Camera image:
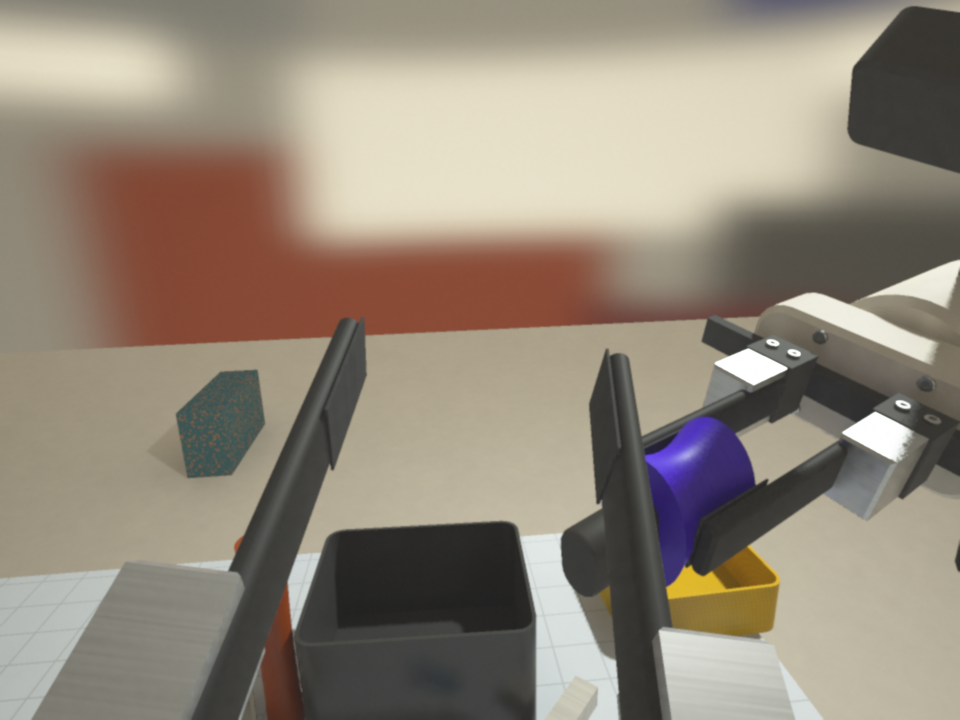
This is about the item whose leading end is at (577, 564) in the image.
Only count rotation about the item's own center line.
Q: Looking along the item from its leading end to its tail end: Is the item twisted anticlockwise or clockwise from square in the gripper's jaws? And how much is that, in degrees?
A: Anticlockwise, 15.3°
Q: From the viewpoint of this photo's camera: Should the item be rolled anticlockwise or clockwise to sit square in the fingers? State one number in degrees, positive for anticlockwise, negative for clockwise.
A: -15.3
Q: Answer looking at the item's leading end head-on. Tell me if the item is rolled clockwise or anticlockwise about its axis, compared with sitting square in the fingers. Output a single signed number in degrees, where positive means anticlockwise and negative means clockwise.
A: 15.3
